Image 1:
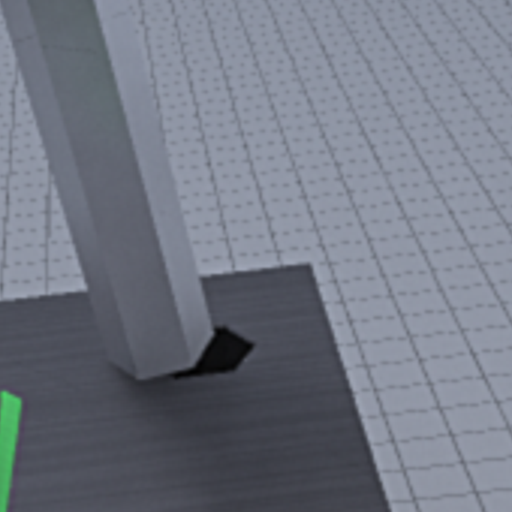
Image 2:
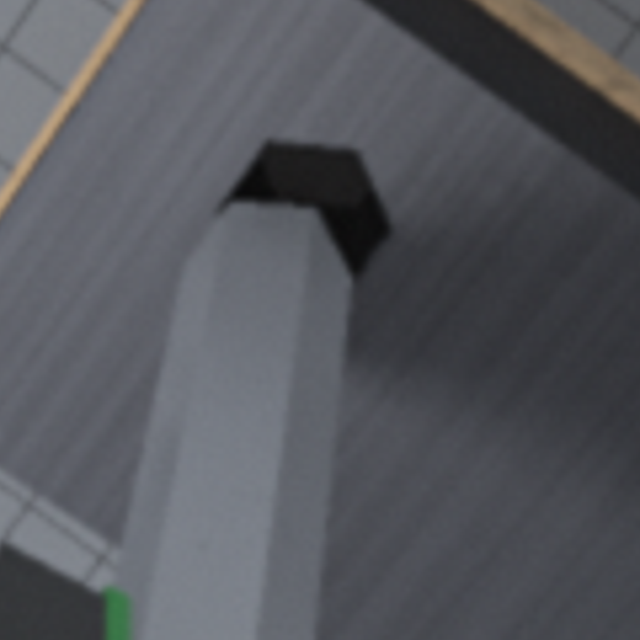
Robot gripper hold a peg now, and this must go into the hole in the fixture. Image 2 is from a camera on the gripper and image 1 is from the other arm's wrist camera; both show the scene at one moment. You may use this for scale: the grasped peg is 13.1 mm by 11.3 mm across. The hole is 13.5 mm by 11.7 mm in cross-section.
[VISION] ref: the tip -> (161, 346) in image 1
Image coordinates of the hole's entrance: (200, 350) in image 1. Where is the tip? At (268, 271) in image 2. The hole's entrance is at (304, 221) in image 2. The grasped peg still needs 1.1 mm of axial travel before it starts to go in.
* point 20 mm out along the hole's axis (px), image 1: (185, 199)
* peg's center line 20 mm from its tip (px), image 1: (121, 206)
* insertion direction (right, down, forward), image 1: [0.09, 0.83, 0.56]
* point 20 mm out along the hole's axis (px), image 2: (286, 301)
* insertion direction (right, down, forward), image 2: [0.11, -0.42, 0.90]
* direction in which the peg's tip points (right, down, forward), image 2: [0.10, -0.57, 0.82]
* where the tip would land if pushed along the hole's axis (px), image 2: (269, 267)
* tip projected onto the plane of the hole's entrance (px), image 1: (162, 354)
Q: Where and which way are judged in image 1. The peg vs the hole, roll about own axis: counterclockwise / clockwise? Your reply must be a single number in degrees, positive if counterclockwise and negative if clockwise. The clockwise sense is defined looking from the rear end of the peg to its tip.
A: +1
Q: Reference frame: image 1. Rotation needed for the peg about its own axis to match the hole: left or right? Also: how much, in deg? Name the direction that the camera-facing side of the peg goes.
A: 1° left
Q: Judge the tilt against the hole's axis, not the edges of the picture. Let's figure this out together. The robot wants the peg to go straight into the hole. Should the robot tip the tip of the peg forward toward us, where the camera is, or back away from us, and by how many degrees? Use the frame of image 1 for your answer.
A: Forward toward us, 6 degrees.
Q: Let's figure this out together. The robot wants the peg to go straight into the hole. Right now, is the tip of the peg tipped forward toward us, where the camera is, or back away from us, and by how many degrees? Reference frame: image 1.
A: Back away from us, 6 degrees.
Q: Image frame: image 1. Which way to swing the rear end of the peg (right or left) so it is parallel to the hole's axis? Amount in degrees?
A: 7° right
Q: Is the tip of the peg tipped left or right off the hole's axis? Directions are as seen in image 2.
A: left
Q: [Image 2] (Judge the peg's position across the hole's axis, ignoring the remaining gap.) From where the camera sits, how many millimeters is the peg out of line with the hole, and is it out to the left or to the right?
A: 1.8 mm, to the left
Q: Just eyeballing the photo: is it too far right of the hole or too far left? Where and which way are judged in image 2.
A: It's too far left.
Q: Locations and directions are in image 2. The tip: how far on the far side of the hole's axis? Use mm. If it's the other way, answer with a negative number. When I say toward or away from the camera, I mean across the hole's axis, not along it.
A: +4.3
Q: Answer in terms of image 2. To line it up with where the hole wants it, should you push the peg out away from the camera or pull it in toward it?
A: Pull in
